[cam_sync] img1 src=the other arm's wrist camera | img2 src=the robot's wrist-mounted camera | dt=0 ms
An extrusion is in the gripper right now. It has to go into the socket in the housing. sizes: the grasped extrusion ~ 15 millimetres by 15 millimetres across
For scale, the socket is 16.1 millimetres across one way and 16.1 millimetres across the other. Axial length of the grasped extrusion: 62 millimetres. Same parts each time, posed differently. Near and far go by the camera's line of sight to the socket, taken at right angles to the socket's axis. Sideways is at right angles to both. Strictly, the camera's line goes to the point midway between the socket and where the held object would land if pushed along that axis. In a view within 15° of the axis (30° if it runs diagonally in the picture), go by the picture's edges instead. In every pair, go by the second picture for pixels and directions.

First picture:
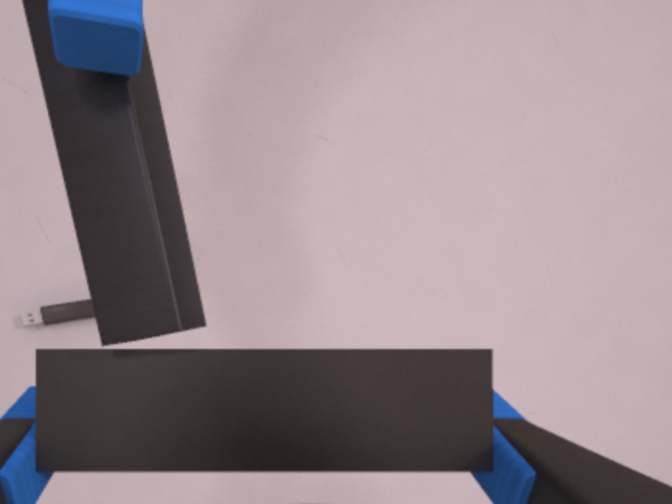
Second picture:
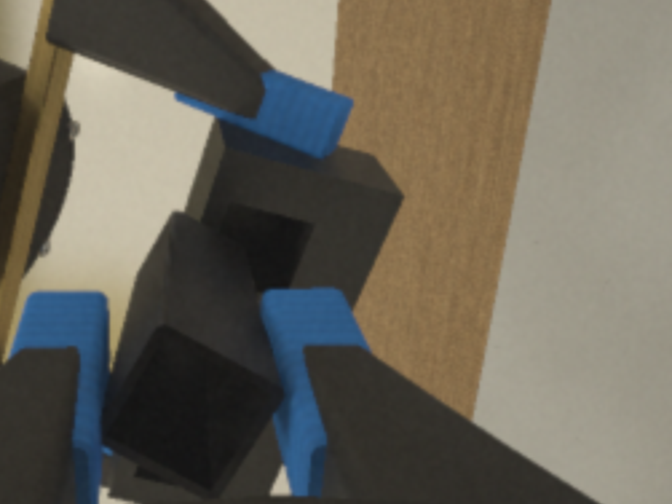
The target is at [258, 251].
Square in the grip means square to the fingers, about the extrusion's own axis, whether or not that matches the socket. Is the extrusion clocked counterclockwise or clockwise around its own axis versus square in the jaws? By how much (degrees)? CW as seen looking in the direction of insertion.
29° clockwise
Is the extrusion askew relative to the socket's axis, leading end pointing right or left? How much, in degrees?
0°
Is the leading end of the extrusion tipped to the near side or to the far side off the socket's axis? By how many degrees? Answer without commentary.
13° to the far side
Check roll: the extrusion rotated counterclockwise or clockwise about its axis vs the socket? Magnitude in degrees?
13° clockwise
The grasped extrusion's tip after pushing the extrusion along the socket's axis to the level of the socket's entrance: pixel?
[189, 257]
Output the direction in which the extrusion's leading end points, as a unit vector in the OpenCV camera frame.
[0.05, -0.23, 0.97]

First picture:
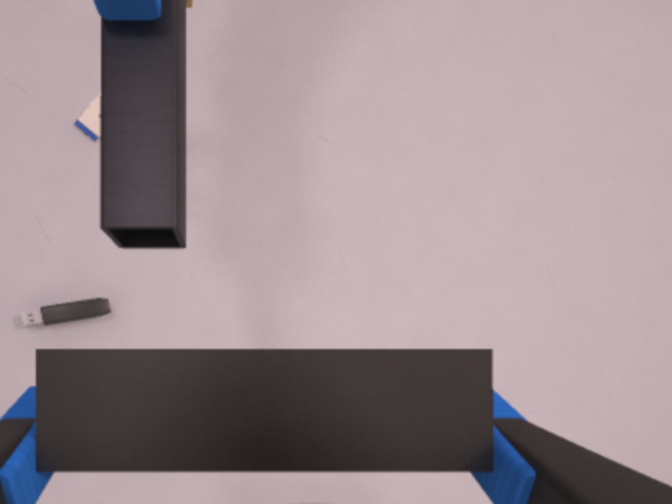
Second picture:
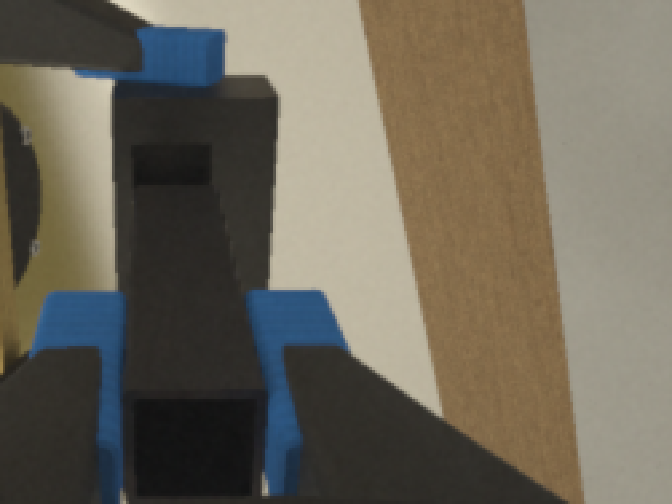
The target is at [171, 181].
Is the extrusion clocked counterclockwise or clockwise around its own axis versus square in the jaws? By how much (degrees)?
0°
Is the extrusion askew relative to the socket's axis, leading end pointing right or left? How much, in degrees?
0°
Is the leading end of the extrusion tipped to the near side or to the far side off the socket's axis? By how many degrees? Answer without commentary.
0°
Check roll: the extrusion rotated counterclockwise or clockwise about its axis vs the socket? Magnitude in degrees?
0°
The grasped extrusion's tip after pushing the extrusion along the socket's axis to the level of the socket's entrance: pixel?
[171, 181]
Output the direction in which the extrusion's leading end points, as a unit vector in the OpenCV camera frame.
[0.00, -0.40, 0.92]

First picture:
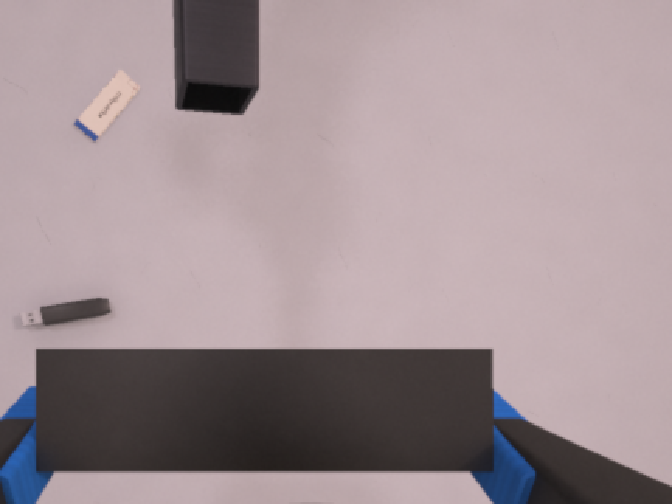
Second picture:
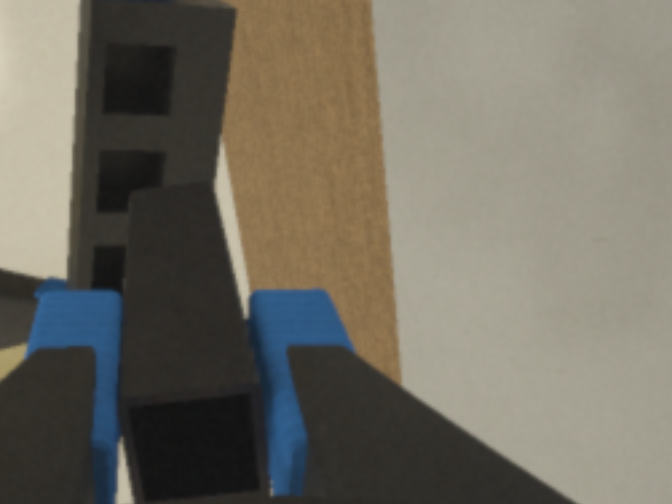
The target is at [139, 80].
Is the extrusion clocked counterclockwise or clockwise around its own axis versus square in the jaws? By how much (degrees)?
7° counterclockwise
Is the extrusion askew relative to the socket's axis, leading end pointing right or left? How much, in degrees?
11° right
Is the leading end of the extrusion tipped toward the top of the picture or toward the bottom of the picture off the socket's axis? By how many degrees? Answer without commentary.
1° down
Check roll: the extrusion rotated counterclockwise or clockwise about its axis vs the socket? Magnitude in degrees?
13° counterclockwise
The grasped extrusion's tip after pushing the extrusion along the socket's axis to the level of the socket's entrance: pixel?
[128, 140]
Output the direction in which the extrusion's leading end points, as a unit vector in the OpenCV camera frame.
[0.00, -0.40, 0.92]

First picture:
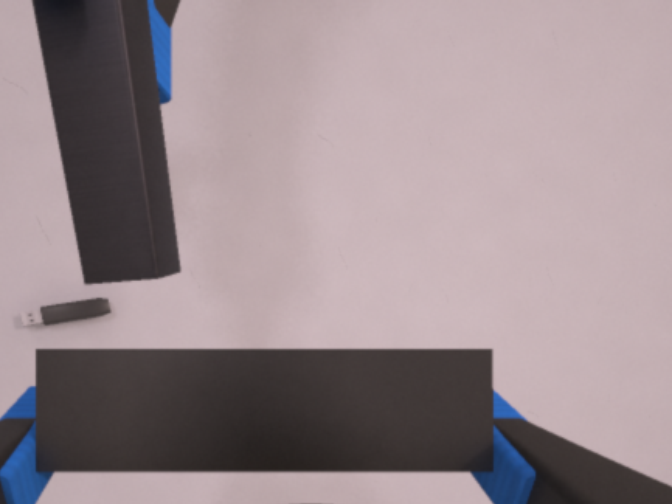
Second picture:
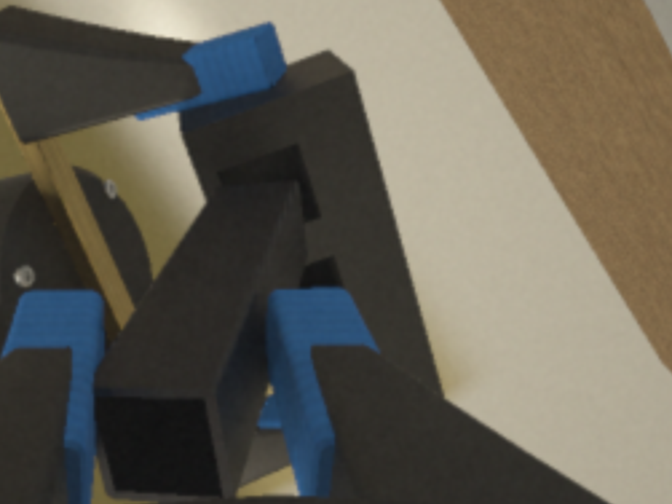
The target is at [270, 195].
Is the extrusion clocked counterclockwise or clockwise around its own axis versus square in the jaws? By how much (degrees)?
11° counterclockwise
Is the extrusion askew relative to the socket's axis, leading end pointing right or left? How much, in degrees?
17° right
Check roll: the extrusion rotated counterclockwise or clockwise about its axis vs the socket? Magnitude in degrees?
10° clockwise
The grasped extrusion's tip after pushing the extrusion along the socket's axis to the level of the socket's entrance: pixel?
[250, 194]
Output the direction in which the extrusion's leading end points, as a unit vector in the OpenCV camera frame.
[0.30, -0.41, 0.86]

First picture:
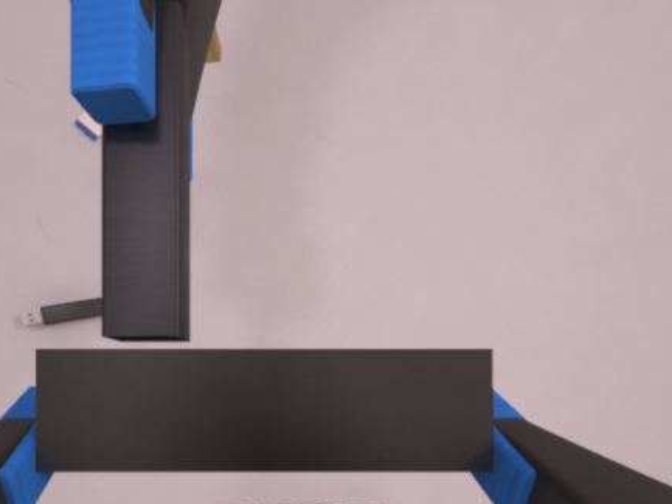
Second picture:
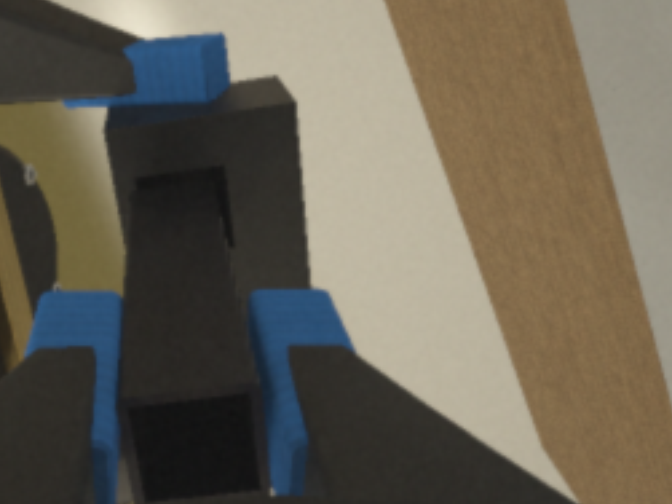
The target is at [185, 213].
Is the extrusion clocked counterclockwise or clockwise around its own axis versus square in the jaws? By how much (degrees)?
8° counterclockwise
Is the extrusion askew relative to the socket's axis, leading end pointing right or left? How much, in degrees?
0°
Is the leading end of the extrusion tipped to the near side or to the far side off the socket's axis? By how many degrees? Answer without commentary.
0°
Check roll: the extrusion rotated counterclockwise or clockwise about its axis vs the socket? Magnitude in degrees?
1° clockwise
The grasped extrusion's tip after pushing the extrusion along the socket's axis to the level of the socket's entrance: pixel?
[175, 219]
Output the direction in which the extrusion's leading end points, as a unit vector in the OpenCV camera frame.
[0.00, -0.40, 0.92]

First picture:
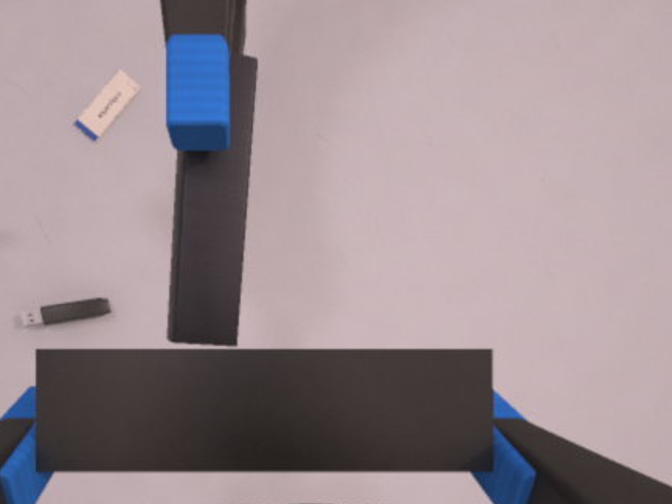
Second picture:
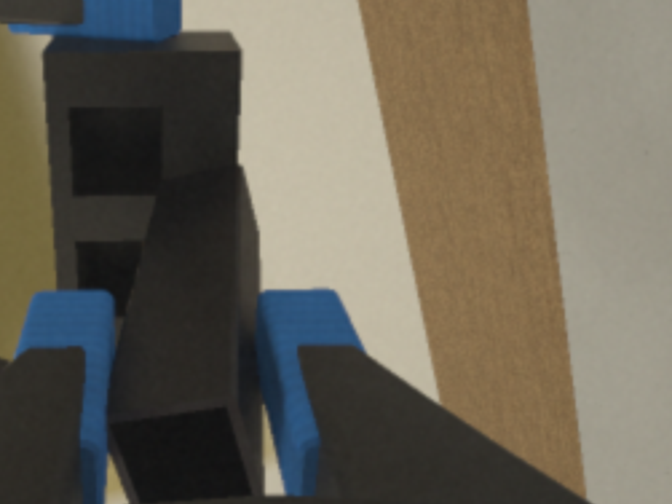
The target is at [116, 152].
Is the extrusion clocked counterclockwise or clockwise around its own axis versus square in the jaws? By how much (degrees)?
15° counterclockwise
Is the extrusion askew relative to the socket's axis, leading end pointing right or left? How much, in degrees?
7° right
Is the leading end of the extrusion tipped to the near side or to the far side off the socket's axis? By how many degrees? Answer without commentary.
4° to the near side
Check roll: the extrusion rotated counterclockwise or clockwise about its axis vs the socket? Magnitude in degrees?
15° counterclockwise
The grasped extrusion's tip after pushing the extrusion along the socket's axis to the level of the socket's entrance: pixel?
[208, 204]
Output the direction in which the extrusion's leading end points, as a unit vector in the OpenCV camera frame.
[0.11, -0.47, 0.88]
